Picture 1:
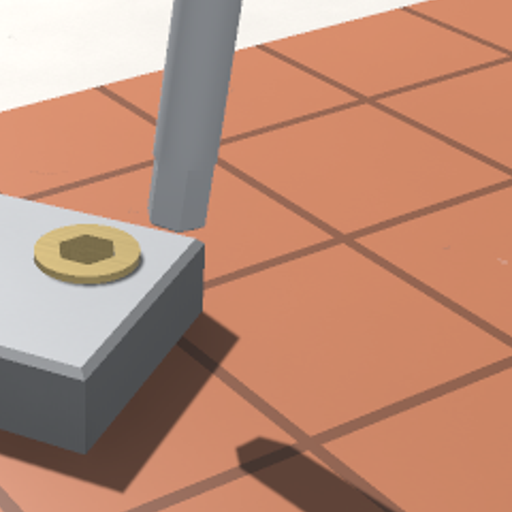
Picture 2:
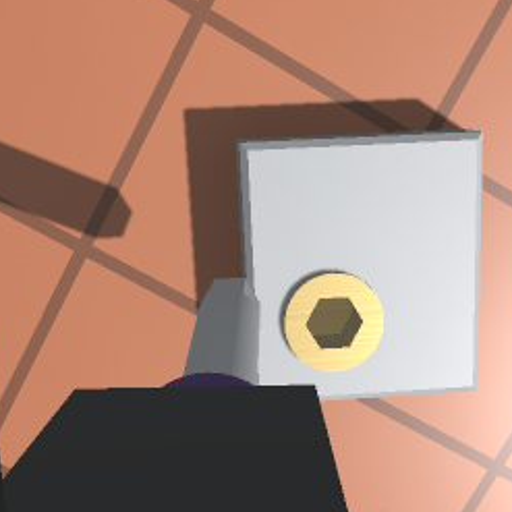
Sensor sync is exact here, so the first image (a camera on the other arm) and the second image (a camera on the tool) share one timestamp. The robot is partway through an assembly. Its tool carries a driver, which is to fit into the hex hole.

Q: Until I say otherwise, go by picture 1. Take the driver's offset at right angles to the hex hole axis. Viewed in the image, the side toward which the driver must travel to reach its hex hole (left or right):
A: Left
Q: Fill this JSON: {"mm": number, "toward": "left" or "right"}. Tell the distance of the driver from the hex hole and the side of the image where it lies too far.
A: {"mm": 13.0, "toward": "right"}
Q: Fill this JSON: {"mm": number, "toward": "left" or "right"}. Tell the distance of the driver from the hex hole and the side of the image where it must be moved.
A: {"mm": 13.0, "toward": "left"}
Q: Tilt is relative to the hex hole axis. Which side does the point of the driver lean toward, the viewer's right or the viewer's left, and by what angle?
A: The viewer's left, 6°
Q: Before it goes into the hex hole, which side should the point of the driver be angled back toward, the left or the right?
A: It should be angled back toward the right.
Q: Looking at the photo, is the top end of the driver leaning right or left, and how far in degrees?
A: Right, 6°
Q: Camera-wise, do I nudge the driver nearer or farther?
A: farther
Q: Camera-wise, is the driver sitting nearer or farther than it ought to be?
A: nearer
